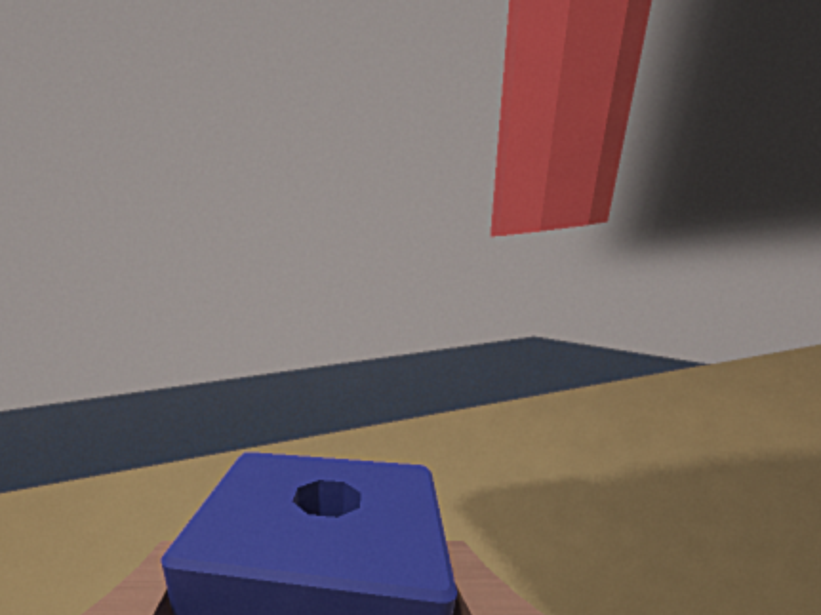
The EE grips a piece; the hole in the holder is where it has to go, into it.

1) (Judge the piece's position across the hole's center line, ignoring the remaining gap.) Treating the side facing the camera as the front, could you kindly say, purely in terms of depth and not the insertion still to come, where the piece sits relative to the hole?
In front of it

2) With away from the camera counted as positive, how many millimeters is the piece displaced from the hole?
-1.4 mm

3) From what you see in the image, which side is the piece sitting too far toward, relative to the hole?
The right

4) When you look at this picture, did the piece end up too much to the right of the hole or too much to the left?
right

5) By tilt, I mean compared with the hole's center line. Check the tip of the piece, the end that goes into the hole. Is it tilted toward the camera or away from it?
Away from it

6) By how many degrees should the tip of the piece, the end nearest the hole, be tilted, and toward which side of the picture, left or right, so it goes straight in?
6° to the left

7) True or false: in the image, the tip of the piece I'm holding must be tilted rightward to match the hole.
False

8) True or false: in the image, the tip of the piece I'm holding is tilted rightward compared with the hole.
True
